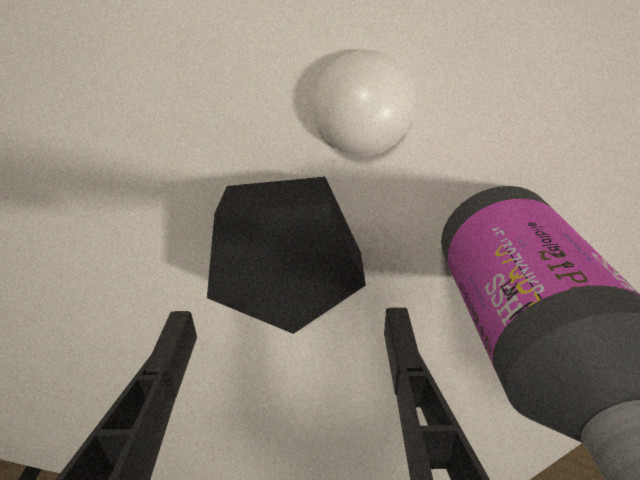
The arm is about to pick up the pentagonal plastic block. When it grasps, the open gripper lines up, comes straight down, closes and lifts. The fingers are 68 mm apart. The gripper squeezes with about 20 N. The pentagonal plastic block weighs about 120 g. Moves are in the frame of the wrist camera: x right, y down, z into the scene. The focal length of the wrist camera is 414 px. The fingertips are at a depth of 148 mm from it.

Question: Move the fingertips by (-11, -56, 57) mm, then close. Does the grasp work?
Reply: Yes

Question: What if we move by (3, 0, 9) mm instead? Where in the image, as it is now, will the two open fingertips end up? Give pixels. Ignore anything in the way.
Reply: (208, 319) and (387, 316)

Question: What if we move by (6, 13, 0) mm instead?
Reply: (211, 362) and (401, 359)

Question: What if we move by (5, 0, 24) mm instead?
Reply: (223, 312) and (386, 309)

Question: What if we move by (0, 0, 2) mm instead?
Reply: (196, 323) and (383, 320)
